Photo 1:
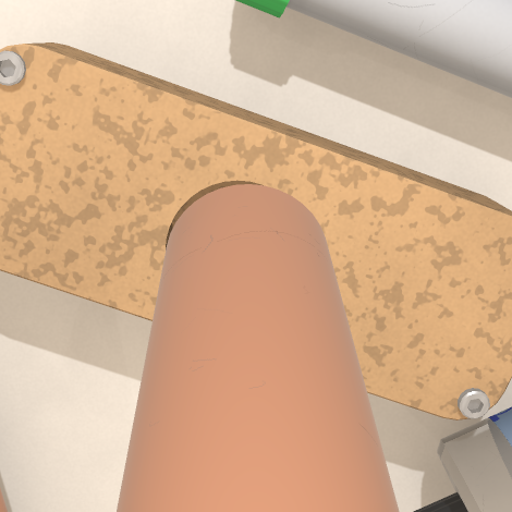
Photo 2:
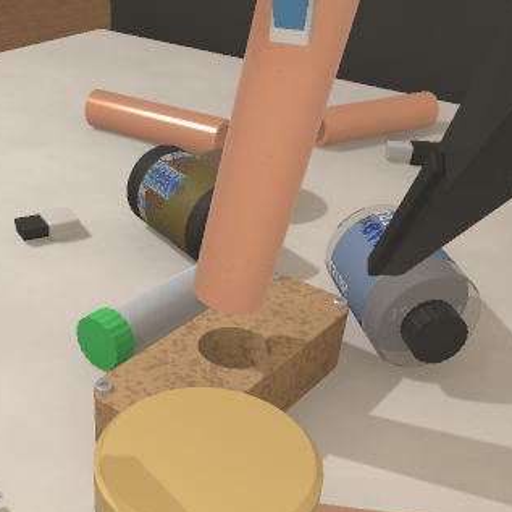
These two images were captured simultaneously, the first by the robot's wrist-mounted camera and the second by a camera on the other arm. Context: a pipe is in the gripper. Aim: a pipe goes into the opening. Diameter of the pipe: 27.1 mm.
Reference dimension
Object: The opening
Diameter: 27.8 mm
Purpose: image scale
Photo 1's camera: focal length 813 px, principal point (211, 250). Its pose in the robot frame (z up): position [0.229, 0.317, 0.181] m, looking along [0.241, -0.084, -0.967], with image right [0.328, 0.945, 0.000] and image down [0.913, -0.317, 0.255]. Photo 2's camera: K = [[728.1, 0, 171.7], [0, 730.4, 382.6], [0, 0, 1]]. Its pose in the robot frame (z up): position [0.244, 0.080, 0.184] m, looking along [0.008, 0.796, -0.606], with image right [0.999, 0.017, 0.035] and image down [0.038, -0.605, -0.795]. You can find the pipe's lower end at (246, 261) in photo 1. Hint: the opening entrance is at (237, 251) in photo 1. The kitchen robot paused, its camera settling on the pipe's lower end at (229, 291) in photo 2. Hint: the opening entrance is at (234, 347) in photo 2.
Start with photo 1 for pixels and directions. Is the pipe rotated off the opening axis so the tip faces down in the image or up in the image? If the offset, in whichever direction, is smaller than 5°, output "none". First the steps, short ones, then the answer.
Tip at (246, 261)
50 mm back along its center line: (253, 449)
If it were straight, that would be at (266, 387)
The difference has a component of 64.8 px down in the image
At about 8.45 px/mm, that's 64.8 / 8.45 = 7.7 mm
Its rear end leans asin(7.7 / 50) = 9° that way, so its tip points up in the image
Answer: up

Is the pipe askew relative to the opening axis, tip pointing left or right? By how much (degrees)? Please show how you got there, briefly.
Tip at (246, 261)
50 mm back along its center line: (253, 449)
If it were straight, that would be at (266, 387)
The difference has a component of 11.4 px left
At about 9.24 px/mm, that's 11.4 / 9.24 = 1.2 mm
Its rear end leans asin(1.2 / 50) = 1° that way, so its tip points right
Answer: right, 1°

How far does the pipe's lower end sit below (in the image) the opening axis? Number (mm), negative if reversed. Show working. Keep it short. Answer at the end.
Tip at (246, 261), opening at (237, 251)
Gap along the axis ≈ 22.5 mm
Pushed straight in, it lands at (241, 230)
Its miss has a component of 21.3 px up in the image
Scale that way ≈ 5.01 px/mm
Offset = 21.3 / 5.01 = 4.3 mm
Answer: -4.3

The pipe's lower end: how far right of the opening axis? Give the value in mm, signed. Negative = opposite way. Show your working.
Tip at (246, 261), opening at (237, 251)
Gap along the axis ≈ 22.5 mm
Pushed straight in, it lands at (241, 230)
Its miss has a component of 4.7 px right
Scale that way ≈ 5.17 px/mm
Offset = 4.7 / 5.17 = 0.9 mm
Answer: +0.9

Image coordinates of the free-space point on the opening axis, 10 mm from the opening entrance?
(238, 265)

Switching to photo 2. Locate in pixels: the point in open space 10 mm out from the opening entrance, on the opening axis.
(236, 324)

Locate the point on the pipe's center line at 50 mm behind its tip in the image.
(264, 162)

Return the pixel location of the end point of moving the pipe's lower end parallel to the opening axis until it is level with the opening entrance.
(224, 343)

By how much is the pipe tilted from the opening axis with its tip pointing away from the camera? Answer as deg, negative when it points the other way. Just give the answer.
+3

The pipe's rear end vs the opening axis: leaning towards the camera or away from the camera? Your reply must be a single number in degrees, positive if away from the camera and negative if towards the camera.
-3
